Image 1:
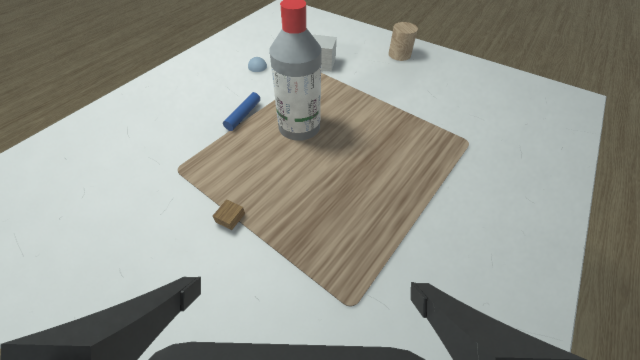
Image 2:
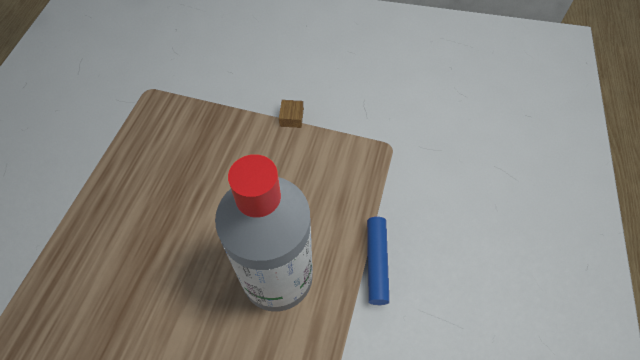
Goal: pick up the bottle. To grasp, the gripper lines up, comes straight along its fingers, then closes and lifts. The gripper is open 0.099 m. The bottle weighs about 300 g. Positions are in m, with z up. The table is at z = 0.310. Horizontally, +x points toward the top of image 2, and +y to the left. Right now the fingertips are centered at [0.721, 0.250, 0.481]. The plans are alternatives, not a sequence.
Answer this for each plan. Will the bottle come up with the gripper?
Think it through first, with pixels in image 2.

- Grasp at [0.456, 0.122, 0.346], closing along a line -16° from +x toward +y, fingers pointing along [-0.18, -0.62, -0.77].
Open fingertips: [242, 307] and [282, 200]
Their height above the table: 0.036 m
Way in: clear.
The fingers overlap it by 0.035 m from their tips.
Width at the pads: 0.059 m
Once gripped, the pads press on it about 15° from head-on.
Weight: about 300 g
Center of mass: [269, 245]
The pads can hold that.
Answer: Yes.

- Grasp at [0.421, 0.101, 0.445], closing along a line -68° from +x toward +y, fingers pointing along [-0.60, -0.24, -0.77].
Open fingertips: [198, 271] and [351, 214]
Their height above the table: 0.135 m
Way in: clear.
The fingers overlap it by 0.054 m from their tips.
Width at the pads: 0.024 m
Once gripped, the pads press on it head-on.
Weight: about 300 g
Center of mass: [269, 245]
The pads can hold that.
Answer: Yes.

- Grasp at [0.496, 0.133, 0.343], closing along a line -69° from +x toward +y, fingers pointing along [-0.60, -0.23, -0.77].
Open fingertips: [199, 227] and [306, 191]
Their height above the table: 0.033 m
Way in: clear.
Between the pads: nothing. They close 0.025 m to the side of it.
Answer: No.

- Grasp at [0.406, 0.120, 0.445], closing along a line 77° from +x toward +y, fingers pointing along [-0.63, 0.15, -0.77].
Open fingertips: [165, 248] and [325, 284]
Their height above the table: 0.135 m
Way in: clear.
The fingers overlap it by 0.054 m from their tips.
Width at the pads: 0.024 m
Once gripped, the pads press on it head-on.
Weight: about 300 g
Center of mass: [269, 245]
The pads can hold that.
Answer: Yes.

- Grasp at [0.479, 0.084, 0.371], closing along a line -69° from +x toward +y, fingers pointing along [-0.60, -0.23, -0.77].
Open fingertips: [249, 232] and [364, 193]
Their height above the table: 0.061 m
Way in: a finger hits the bottle at [243, 214].
Answer: No.

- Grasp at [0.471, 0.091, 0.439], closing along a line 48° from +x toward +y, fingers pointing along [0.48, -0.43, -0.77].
Open fingertips: [246, 137] and [352, 222]
Their height above the table: 0.129 m
Way in: clear.
The fingers overlap it by 0.062 m from their tips.
Width at the pads: 0.024 m
Once gripped, the pads press on it head-on.
Weight: about 300 g
Center of mass: [269, 245]
The pads can hold that.
Answer: Yes.
